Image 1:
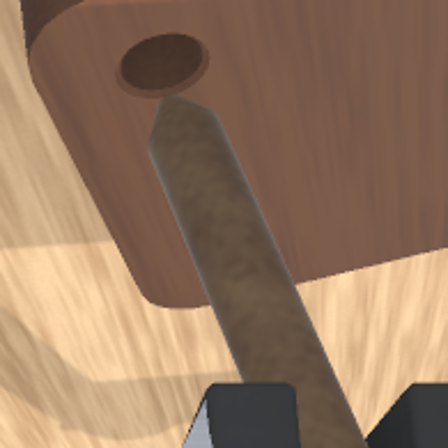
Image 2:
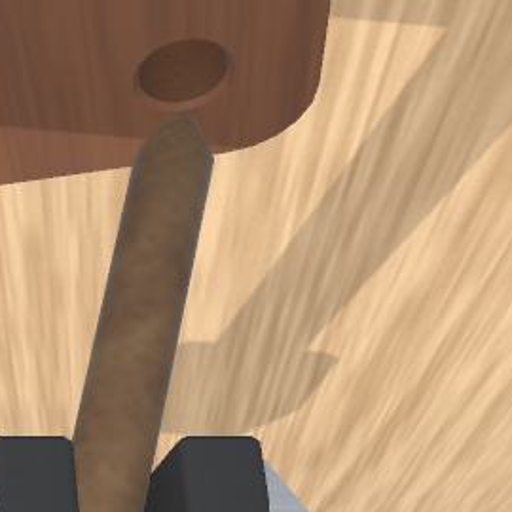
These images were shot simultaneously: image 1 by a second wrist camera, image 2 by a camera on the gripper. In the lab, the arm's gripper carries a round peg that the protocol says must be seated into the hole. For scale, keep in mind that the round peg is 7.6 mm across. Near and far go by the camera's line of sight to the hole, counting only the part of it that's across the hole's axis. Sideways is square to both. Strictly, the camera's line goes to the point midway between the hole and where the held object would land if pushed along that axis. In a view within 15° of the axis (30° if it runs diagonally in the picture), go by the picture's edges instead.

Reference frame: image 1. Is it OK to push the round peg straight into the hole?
No. Swing the round peg's back end 11° to the left and 3° further from the camera, pivoting on its tip. Move the round peg 1 mm further from the camera. Then push it straight in.
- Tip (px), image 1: [169, 103]
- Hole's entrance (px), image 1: [162, 67]
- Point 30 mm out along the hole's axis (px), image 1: [206, 329]
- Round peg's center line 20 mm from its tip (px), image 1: [237, 260]
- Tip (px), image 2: [181, 121]
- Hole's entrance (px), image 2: [182, 76]
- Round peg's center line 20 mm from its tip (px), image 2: [144, 299]
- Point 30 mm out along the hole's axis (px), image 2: [189, 337]
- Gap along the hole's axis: 5 mm
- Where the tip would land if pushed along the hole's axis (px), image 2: [180, 81]
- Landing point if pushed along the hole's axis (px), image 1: [162, 63]
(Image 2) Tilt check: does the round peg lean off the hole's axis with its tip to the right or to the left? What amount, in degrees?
11° right
